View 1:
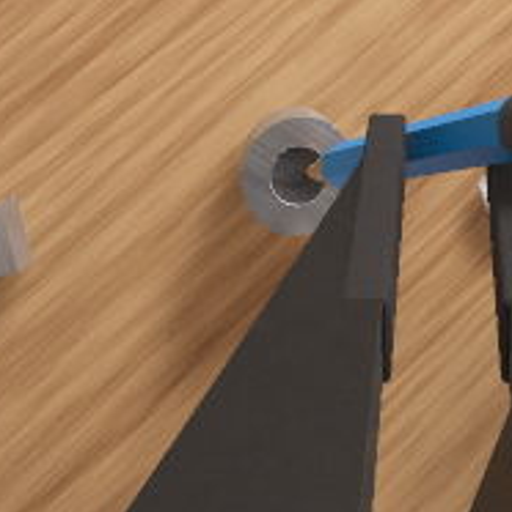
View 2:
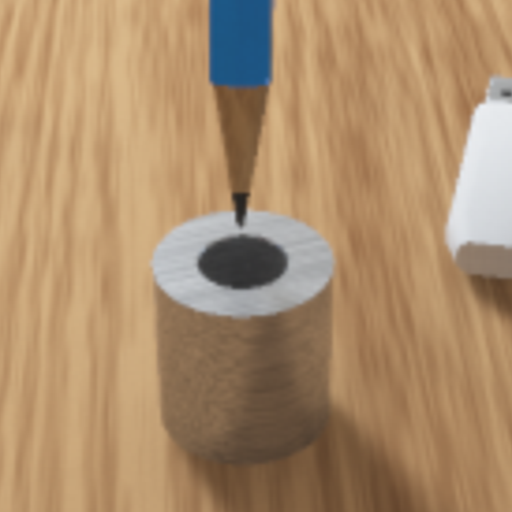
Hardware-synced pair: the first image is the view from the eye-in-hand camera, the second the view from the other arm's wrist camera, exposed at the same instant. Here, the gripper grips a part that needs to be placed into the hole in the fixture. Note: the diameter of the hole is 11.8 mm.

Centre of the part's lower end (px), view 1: (304, 173)
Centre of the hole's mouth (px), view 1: (299, 175)
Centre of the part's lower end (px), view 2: (240, 226)
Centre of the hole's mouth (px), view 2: (242, 261)
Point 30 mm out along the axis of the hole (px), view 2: (240, 62)
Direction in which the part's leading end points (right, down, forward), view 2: [-0.01, 0.96, 0.27]
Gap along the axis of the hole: 4.7 mm
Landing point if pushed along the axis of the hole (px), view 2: (240, 255)
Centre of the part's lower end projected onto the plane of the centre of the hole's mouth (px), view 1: (303, 170)
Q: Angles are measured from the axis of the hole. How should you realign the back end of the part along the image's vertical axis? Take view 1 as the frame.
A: Tilt it down
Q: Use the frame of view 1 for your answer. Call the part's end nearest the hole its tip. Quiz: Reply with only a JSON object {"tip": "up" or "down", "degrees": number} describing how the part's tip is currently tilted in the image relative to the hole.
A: {"tip": "down", "degrees": 12}
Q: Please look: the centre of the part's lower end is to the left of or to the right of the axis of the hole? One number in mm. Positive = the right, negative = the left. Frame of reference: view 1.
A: +0.8
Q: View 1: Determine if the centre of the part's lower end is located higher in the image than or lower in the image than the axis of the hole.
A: Higher
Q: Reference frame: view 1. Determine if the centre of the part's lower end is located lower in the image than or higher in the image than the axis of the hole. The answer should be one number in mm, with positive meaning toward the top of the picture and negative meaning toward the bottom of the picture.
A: +1.0
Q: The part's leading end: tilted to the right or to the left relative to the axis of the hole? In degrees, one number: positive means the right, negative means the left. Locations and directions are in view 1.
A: -17
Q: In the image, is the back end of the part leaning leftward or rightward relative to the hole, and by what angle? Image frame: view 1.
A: Rightward, 17°
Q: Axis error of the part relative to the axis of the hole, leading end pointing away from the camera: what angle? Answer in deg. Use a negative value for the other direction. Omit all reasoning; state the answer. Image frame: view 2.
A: -20
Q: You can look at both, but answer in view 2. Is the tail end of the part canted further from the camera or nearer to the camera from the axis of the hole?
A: Further
